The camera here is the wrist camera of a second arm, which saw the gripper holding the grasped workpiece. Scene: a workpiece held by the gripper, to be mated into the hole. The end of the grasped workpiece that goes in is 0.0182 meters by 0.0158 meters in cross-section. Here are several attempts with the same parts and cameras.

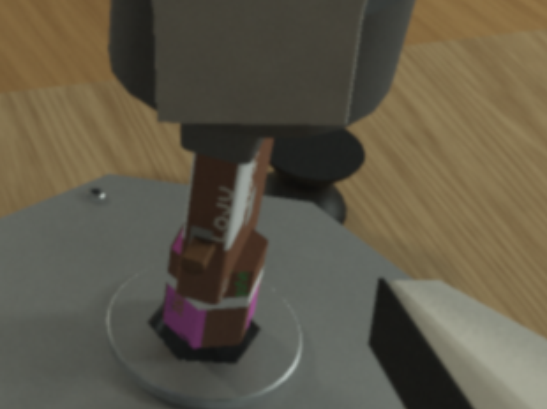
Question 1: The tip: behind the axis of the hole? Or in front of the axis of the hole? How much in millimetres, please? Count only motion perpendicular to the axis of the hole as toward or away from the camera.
Behind, 0.4 mm
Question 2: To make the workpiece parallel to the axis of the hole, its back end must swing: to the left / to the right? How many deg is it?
Right, 2 degrees
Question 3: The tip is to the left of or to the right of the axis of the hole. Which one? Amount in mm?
Right, 0.3 mm
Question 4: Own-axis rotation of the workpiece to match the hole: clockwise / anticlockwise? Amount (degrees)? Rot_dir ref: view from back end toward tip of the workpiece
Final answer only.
Clockwise, 9 degrees
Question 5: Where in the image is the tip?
(207, 318)
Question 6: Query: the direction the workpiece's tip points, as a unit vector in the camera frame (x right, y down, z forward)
[0.00, 0.70, 0.71]
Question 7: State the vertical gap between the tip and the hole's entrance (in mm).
1.7 mm

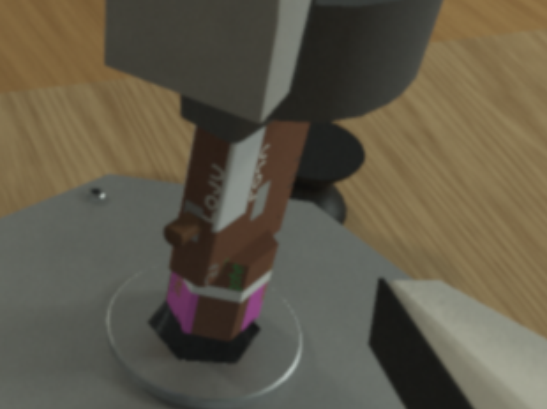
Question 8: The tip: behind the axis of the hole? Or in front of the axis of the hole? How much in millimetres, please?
Behind, 2.2 mm
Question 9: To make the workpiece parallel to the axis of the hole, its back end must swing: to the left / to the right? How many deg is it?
Left, 1 degree
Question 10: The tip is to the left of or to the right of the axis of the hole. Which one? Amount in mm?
Right, 0.7 mm
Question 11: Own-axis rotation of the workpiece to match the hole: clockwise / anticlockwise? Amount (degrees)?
Anticlockwise, 11 degrees
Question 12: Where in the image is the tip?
(211, 310)
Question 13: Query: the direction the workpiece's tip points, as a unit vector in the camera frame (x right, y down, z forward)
[-0.05, 0.71, 0.70]
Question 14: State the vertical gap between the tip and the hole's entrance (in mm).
2.3 mm

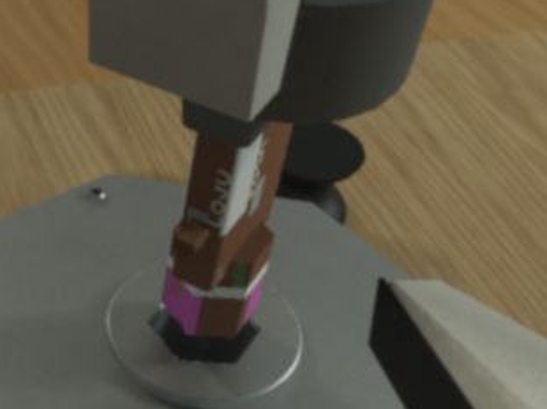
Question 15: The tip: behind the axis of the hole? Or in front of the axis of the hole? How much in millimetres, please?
0.0 mm
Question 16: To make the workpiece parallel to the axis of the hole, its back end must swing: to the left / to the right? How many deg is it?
0 degrees
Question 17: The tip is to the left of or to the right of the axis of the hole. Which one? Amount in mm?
0.0 mm
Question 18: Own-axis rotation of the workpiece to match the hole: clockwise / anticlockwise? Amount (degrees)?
0 degrees
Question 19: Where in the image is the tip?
(207, 308)
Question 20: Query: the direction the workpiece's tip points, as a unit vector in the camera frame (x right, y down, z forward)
[-0.03, 0.70, 0.72]
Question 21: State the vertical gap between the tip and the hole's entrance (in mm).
4.9 mm

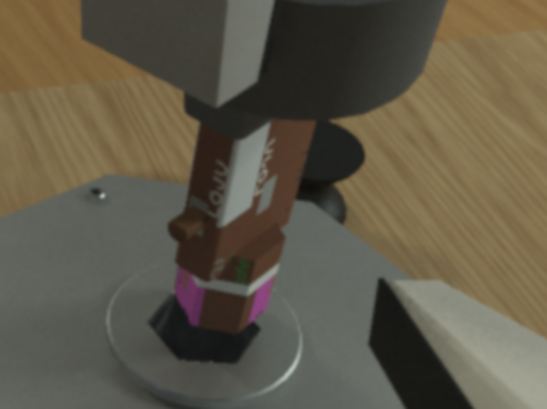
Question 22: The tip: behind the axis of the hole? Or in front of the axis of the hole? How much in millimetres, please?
Behind, 3.5 mm
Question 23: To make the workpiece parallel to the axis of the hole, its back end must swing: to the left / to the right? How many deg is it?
0 degrees
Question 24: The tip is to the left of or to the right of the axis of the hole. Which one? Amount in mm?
Right, 1.9 mm
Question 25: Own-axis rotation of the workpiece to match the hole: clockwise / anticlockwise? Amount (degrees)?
Anticlockwise, 12 degrees
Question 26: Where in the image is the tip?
(219, 303)
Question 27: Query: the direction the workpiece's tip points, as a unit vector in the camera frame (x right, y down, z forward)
[-0.03, 0.70, 0.72]
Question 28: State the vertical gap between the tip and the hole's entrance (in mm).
3.5 mm

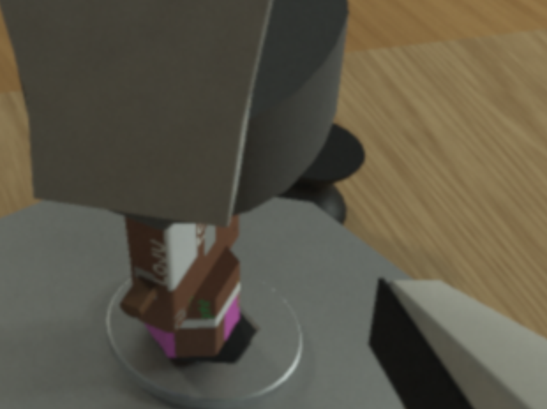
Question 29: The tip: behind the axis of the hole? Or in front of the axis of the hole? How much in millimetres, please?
In front, 2.4 mm
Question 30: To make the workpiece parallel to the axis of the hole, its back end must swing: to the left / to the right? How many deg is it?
Right, 7 degrees
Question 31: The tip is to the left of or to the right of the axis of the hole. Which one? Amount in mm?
Left, 2.6 mm
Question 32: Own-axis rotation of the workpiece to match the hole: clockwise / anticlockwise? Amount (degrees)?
0 degrees
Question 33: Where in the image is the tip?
(190, 323)
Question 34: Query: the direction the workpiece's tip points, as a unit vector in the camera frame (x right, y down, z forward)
[0.15, 0.55, 0.82]
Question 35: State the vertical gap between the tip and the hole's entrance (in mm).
2.3 mm

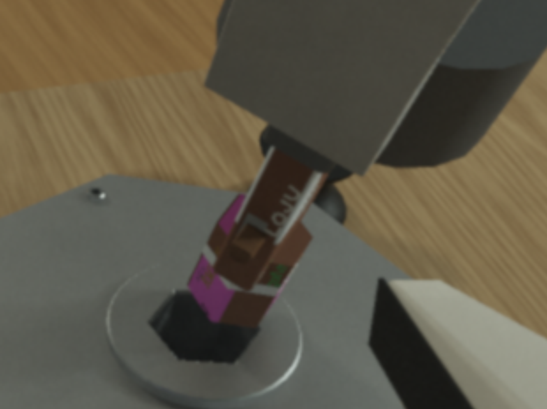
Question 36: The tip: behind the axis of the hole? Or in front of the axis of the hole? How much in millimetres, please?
Behind, 5.3 mm
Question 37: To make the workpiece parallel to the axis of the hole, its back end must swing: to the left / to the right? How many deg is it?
Left, 10 degrees
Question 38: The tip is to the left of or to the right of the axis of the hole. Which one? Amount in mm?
Right, 3.6 mm
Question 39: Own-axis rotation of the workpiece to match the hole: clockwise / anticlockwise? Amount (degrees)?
Clockwise, 1 degree
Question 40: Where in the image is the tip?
(230, 293)
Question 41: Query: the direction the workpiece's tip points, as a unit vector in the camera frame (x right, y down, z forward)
[-0.18, 0.58, 0.79]
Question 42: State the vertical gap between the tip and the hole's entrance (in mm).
4.8 mm

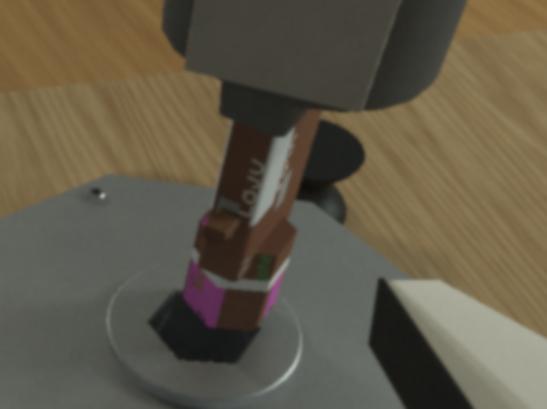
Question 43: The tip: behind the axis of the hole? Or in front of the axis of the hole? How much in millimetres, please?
Behind, 4.5 mm
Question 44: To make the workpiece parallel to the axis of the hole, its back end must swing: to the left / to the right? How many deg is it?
Left, 2 degrees
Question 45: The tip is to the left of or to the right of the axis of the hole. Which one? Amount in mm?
Right, 3.4 mm
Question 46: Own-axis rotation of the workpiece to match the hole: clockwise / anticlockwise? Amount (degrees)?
0 degrees
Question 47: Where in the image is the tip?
(227, 302)
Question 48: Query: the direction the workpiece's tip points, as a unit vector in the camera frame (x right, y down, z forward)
[-0.07, 0.71, 0.70]
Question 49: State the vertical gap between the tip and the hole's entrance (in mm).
3.3 mm

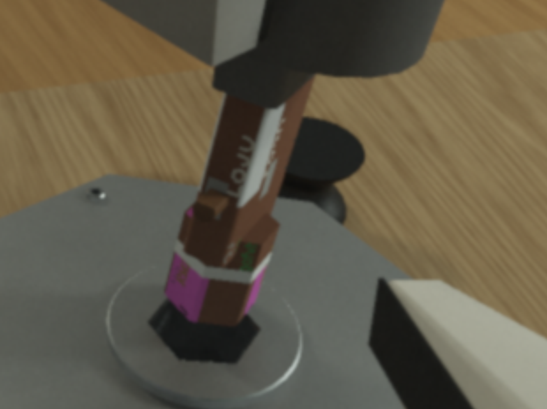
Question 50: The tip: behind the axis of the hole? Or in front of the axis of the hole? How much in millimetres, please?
Behind, 4.3 mm
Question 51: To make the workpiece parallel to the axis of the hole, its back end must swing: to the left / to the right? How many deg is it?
Left, 3 degrees
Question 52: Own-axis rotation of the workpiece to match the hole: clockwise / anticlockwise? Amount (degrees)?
Clockwise, 1 degree
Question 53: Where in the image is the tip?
(208, 300)
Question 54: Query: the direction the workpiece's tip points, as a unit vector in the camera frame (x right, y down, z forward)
[-0.13, 0.78, 0.61]
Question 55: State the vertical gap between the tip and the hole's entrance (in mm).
2.9 mm
